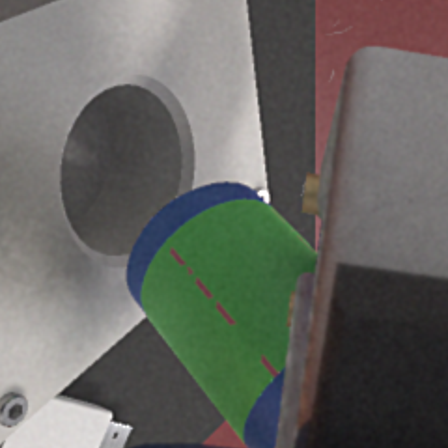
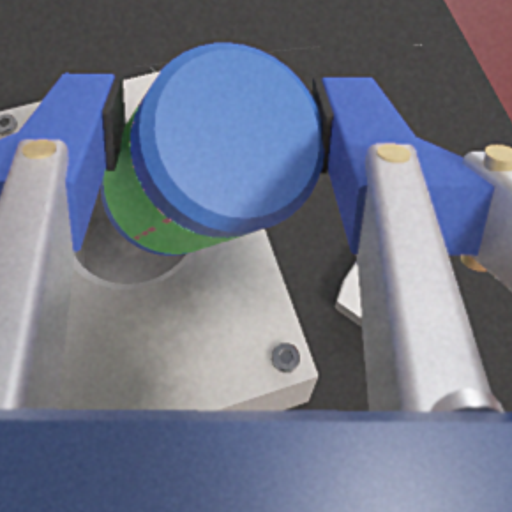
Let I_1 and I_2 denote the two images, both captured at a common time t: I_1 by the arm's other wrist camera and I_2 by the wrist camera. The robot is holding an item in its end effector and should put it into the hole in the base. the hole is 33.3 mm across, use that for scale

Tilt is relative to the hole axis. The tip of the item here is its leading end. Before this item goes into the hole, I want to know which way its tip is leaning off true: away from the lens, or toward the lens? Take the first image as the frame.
Away from the lens
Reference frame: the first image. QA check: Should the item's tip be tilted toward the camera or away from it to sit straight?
The tip should be tilted 9° toward the camera.
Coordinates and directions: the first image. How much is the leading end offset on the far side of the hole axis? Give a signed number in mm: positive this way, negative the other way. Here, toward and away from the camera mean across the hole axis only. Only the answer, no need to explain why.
4.6
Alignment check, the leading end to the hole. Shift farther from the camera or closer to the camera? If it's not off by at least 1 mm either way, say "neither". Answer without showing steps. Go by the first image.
closer
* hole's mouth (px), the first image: (134, 176)
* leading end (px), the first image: (195, 245)
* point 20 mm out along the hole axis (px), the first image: (217, 199)
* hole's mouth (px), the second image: (132, 217)
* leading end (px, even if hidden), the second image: (168, 186)
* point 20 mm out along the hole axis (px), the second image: (119, 178)
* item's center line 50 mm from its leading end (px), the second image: (238, 131)
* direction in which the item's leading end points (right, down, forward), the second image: [-0.31, 0.28, 0.91]
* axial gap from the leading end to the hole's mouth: 14.6 mm
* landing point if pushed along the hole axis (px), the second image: (174, 214)
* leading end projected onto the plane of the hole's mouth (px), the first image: (138, 227)
